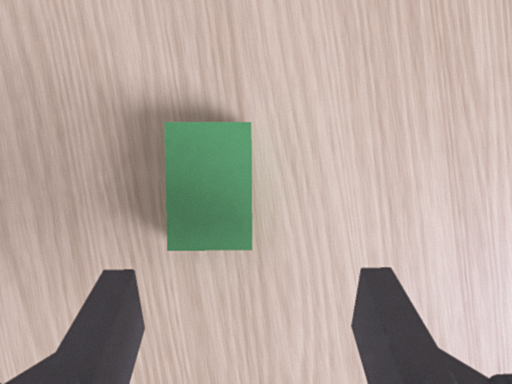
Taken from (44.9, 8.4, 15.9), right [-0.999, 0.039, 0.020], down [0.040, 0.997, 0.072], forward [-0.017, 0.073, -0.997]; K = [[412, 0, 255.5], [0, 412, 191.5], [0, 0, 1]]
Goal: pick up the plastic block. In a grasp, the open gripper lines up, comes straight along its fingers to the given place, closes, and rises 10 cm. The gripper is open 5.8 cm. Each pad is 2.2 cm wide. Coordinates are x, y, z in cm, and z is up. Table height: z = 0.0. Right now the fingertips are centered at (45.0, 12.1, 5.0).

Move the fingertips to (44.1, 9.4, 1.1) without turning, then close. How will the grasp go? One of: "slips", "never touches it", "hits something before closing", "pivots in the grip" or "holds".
hits something before closing
